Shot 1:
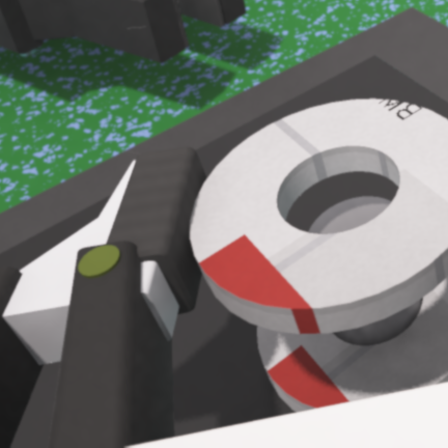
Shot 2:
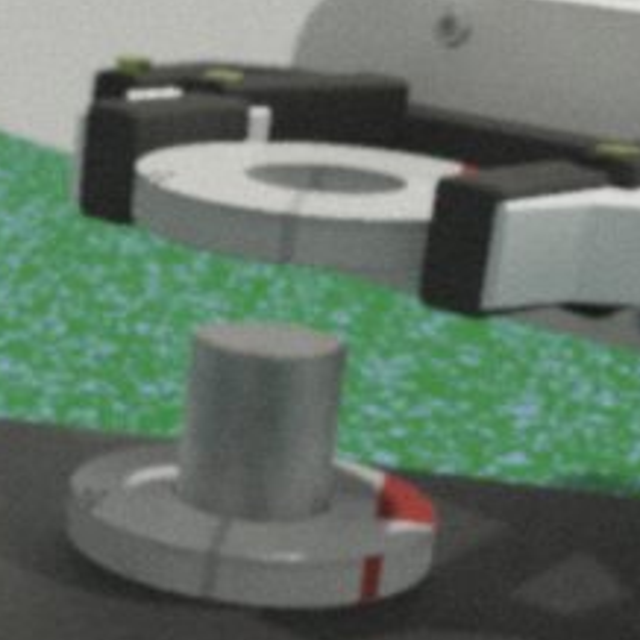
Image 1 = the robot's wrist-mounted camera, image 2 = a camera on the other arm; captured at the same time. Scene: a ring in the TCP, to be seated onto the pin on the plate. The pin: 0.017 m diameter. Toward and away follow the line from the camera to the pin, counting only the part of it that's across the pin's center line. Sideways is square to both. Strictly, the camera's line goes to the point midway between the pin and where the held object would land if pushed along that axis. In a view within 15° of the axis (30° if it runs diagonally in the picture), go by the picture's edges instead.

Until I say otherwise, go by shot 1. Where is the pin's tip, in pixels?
(357, 234)
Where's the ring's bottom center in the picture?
(345, 212)
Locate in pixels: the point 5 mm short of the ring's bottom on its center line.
(339, 189)
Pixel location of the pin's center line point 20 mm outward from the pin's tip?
(335, 144)
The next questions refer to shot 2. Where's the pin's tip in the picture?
(270, 341)
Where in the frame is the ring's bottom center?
(319, 228)
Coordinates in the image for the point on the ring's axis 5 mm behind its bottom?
(325, 182)
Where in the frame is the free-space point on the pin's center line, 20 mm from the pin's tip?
(292, 157)
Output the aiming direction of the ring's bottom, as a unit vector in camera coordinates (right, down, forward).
[-0.04, 0.91, 0.40]
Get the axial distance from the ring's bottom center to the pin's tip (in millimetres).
11.9
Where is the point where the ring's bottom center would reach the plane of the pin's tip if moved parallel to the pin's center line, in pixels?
(306, 334)
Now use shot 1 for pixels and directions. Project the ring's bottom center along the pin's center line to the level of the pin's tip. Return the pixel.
(359, 264)
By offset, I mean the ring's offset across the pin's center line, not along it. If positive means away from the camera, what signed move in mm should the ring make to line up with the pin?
+6.2 mm
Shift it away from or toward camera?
Away
